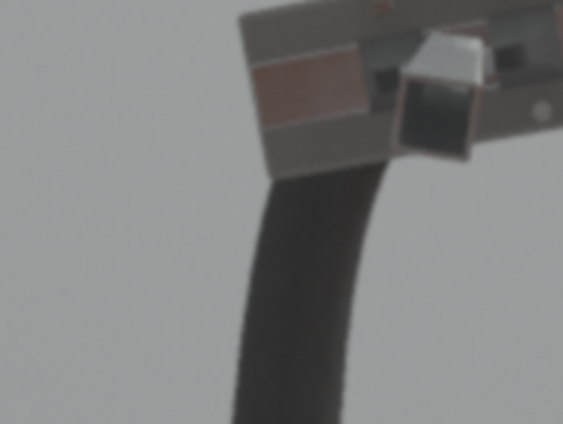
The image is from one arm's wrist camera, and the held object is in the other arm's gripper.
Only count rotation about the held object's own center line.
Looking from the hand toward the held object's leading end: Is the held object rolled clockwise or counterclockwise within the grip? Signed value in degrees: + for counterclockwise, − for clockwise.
+19

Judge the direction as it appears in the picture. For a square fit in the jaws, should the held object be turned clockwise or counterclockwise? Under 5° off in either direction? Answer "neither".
Counterclockwise
